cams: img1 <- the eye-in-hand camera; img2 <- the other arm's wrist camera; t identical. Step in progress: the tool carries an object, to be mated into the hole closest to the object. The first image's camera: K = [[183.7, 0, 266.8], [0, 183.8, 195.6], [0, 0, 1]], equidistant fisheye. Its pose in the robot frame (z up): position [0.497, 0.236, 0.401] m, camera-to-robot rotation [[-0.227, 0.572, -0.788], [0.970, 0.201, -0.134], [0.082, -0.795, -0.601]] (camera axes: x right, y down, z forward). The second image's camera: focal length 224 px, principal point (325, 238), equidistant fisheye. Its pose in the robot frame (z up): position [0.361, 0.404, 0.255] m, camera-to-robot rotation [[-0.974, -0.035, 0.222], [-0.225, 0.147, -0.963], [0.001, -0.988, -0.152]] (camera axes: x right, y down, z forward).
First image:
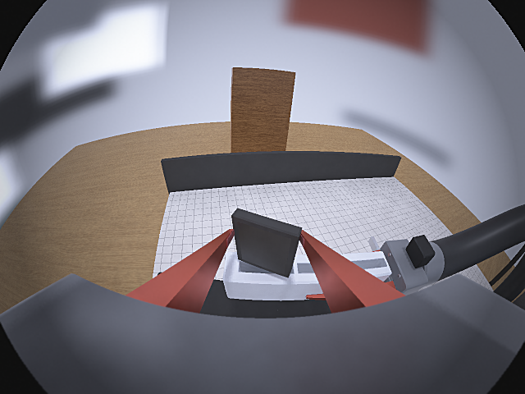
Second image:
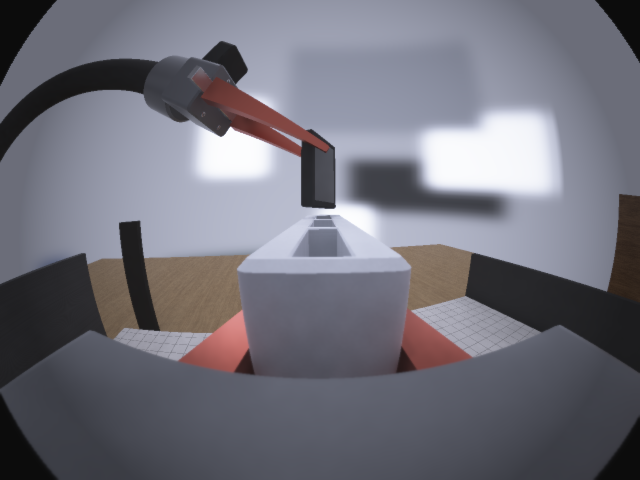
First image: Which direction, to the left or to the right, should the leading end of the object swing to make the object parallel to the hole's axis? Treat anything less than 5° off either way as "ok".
ok

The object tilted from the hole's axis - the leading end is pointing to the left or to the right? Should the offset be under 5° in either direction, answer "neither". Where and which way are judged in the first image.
neither

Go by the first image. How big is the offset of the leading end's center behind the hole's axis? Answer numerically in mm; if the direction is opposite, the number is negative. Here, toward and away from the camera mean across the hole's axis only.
-2.5

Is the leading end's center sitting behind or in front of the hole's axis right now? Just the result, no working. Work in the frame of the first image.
in front

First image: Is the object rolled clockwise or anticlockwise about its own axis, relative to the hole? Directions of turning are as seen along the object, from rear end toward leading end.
clockwise

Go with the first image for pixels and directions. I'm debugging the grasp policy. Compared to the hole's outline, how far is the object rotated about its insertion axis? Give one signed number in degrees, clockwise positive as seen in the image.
23°

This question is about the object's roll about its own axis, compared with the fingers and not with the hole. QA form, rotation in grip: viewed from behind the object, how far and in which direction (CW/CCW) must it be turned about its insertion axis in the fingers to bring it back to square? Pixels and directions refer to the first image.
23° CCW
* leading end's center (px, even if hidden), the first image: (264, 265)
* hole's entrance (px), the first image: (266, 267)
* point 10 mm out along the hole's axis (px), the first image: (267, 262)
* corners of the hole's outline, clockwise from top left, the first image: (239, 260), (292, 262), (294, 273), (238, 271)
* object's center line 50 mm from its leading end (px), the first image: (265, 230)
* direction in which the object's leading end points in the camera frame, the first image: [-0.03, 0.79, 0.61]
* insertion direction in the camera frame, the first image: [-0.08, 0.79, 0.61]
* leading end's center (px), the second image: (320, 207)
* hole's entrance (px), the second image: (323, 216)
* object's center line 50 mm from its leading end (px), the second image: (320, 149)
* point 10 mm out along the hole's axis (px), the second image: (323, 204)
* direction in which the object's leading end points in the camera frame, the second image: [0.01, 1.00, 0.10]
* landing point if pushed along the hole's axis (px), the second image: (320, 216)
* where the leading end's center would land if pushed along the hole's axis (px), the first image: (263, 269)

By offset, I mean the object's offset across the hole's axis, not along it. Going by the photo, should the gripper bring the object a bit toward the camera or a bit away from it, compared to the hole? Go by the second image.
A bit toward the camera, 2.5 mm.

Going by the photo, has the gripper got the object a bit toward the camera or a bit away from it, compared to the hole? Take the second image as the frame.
A bit away from the camera, 2.5 mm.

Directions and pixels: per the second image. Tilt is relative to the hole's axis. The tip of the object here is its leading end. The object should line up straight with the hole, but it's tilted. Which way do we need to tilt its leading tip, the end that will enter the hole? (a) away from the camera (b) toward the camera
a

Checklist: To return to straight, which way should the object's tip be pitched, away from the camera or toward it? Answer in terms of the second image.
The tip should be pitched 3° away from the camera.
